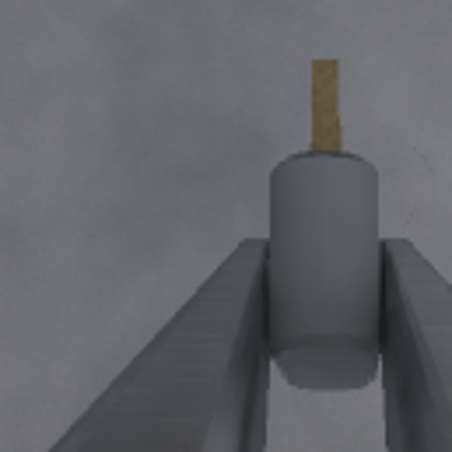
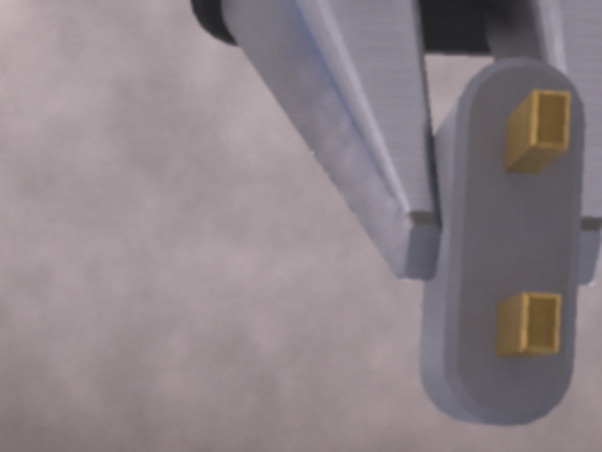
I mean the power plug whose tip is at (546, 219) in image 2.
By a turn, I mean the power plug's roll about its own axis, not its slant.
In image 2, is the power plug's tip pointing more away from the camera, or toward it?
Toward

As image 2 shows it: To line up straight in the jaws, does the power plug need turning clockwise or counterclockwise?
Counterclockwise

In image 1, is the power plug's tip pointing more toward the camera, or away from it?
Away
